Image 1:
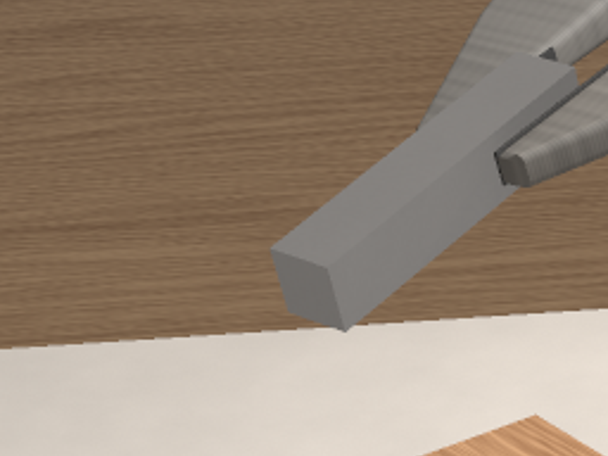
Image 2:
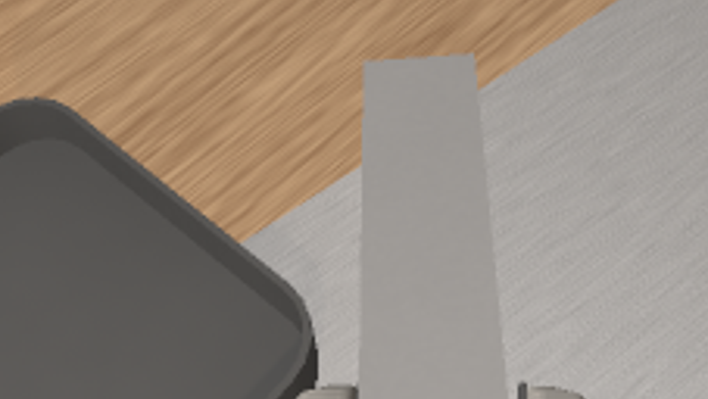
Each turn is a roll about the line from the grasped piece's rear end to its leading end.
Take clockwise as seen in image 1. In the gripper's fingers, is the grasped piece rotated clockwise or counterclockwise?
Clockwise

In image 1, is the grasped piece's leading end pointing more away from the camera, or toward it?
Toward
